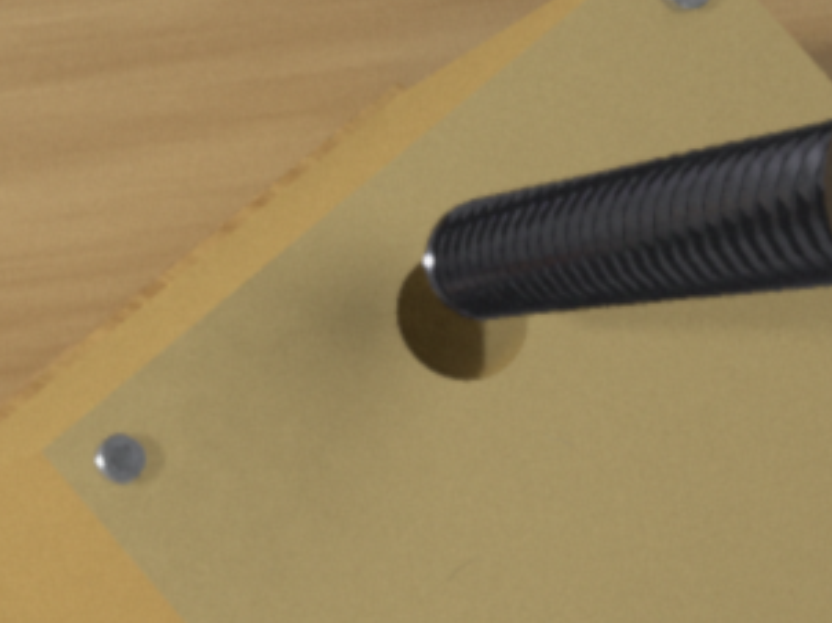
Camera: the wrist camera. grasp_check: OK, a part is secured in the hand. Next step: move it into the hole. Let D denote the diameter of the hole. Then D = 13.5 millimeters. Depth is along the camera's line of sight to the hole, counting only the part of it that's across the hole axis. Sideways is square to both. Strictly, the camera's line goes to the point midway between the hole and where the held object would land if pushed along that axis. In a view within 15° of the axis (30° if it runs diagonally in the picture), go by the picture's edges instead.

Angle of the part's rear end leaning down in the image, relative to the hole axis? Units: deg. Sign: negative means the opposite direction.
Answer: 7
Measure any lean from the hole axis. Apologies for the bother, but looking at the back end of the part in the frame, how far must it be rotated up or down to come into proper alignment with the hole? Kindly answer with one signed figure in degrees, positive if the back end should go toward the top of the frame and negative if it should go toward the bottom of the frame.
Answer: +7°
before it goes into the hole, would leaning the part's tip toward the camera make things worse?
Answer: no
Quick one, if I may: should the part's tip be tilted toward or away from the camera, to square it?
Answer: Toward
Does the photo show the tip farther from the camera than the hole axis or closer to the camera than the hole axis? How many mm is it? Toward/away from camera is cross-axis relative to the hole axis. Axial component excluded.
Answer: Closer, 2 mm
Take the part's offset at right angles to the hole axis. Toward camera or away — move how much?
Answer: 2 mm away from the camera.
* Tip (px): [482, 259]
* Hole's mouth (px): [462, 315]
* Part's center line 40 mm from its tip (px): [775, 212]
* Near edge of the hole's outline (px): [402, 338]
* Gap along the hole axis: 11 mm
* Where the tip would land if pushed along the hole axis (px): [422, 283]
